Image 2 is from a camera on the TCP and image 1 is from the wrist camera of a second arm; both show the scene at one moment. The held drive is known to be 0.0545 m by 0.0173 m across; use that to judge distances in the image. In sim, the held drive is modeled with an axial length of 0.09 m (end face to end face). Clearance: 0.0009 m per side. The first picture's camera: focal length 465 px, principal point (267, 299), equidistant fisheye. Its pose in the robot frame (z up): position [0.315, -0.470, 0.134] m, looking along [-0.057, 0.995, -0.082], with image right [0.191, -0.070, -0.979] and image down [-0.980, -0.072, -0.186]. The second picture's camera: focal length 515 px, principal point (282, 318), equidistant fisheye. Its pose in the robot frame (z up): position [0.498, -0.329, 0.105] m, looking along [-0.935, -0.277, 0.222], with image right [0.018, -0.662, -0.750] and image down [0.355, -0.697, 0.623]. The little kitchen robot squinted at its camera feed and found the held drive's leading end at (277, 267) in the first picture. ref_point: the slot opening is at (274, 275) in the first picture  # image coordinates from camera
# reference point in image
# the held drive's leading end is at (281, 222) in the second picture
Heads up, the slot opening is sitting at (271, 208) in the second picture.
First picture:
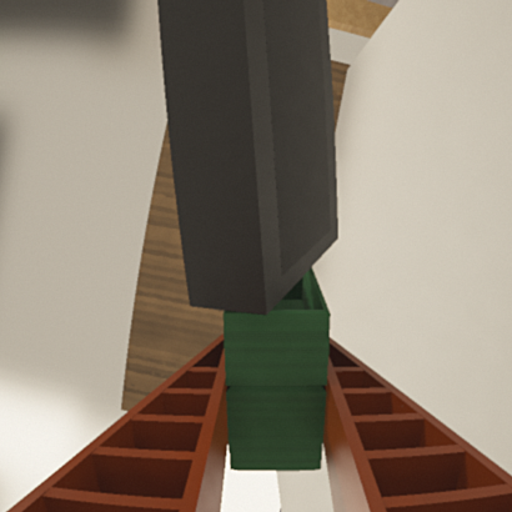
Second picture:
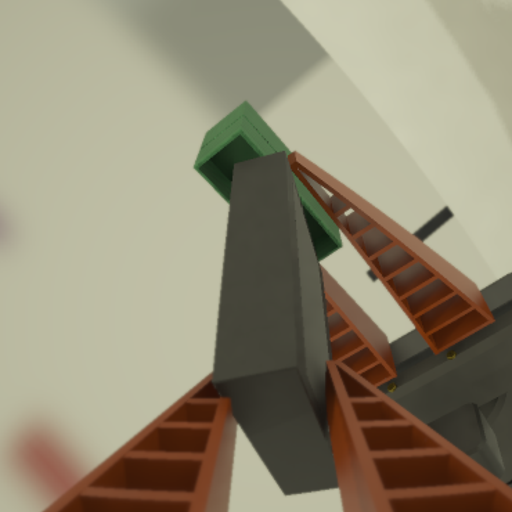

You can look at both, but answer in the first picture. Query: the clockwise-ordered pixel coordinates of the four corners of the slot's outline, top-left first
(243, 253), (303, 253), (323, 309), (229, 309)
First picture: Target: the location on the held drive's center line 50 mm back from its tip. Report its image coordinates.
(263, 60)
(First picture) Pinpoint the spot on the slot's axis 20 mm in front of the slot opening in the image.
(275, 198)
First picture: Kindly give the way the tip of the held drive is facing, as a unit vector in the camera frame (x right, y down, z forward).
[0.07, 0.92, 0.39]
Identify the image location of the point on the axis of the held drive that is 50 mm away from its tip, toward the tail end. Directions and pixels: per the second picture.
(285, 323)
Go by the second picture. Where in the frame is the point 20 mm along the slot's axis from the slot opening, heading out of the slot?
(271, 235)
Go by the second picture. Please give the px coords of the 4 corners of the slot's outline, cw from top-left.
(198, 168), (240, 134), (338, 246), (298, 273)
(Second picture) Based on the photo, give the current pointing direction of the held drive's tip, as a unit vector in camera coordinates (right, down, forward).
[-0.02, -0.71, 0.70]
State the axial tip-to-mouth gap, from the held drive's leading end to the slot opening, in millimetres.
3.4 mm
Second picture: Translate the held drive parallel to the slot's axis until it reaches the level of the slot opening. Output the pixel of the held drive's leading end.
(281, 217)
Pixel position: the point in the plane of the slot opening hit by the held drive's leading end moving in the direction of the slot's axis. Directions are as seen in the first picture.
(277, 280)
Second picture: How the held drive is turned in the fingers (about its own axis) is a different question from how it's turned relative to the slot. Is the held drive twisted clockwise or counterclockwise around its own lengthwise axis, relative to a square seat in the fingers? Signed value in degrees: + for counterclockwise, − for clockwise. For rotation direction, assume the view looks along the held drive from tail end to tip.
16
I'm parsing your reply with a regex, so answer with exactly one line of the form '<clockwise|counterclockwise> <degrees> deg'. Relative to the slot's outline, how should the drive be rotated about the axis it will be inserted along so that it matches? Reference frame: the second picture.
counterclockwise 23 deg
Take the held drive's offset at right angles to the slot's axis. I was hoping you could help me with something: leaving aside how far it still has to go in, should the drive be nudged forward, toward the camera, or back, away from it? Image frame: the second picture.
forward
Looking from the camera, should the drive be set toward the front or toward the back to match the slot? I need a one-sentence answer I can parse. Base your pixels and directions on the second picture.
It should be set toward the front.
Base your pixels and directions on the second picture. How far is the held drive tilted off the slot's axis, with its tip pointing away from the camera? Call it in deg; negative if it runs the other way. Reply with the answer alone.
-7
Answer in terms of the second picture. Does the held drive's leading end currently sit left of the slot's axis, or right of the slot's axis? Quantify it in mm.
right, 3.7 mm
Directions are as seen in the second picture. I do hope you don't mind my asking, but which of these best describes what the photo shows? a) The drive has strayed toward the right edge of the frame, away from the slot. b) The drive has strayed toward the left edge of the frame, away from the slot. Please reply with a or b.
a
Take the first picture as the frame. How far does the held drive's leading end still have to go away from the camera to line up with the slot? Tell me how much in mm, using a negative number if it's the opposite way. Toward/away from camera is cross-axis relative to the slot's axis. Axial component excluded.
5.3
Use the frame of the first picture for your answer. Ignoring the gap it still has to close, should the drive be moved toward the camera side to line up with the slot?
No
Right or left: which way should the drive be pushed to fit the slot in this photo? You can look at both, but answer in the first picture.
It should be pushed to the left.
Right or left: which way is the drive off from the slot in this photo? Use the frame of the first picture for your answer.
It's off to the right.
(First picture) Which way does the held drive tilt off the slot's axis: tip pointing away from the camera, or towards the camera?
away
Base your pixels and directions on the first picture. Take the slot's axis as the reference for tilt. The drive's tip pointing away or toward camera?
away
